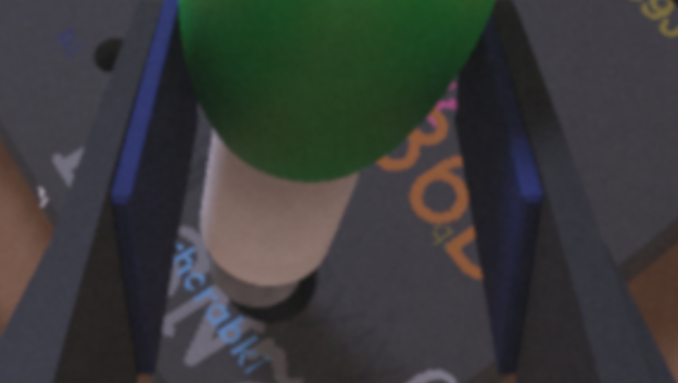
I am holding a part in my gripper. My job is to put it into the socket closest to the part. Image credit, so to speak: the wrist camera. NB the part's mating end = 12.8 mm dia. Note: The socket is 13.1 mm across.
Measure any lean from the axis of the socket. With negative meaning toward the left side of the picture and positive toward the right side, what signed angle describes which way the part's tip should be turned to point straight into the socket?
+10°

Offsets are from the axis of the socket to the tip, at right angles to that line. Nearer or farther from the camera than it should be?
nearer

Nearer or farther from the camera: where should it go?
farther

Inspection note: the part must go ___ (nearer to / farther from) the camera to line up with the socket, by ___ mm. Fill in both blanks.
Farther from, 0.9 mm

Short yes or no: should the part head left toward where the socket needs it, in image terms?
No

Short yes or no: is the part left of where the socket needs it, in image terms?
Yes

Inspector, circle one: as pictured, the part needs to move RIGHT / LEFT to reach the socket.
Right

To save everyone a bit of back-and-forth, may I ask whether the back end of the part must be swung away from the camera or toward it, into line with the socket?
Toward
